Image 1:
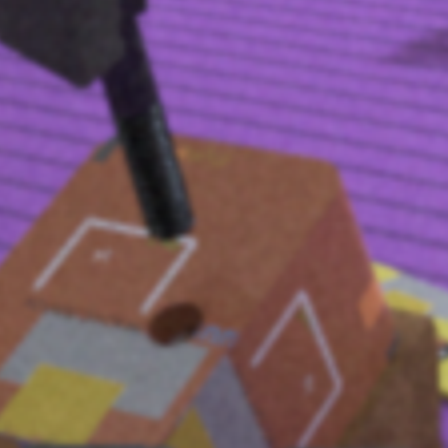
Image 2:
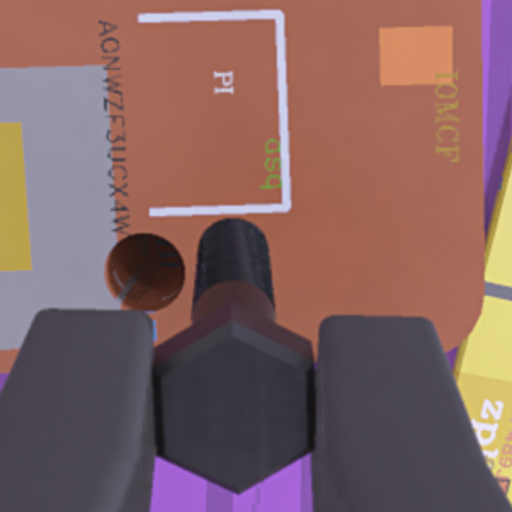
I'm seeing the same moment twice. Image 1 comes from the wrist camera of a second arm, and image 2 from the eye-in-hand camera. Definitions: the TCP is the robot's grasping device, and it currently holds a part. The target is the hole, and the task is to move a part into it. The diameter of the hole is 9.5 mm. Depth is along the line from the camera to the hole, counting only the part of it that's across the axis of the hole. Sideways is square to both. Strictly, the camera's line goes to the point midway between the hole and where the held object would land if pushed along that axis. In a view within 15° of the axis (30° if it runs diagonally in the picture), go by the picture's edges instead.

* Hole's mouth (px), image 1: (175, 324)
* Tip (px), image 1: (171, 225)
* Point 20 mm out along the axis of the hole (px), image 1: (130, 229)
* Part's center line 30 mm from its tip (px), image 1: (124, 69)
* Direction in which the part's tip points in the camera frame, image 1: [0.15, 0.68, 0.72]
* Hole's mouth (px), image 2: (144, 272)
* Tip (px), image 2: (232, 251)
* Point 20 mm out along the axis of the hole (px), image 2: (121, 309)
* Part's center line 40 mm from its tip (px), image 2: (234, 380)
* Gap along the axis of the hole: 0.98 cm
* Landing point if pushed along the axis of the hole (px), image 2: (237, 236)
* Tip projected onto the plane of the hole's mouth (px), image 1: (191, 270)
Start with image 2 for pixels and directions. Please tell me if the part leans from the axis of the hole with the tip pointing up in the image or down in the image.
Up
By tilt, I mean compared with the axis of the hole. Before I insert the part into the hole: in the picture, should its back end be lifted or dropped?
Lifted
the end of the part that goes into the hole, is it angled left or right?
left
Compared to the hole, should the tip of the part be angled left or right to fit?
Right.
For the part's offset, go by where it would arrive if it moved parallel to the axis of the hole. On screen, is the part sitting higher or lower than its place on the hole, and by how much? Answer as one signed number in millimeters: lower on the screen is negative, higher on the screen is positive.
+4.2 mm
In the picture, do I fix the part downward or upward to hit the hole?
Fix it downward in the picture.
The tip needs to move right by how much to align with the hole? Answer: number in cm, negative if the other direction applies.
-1.08
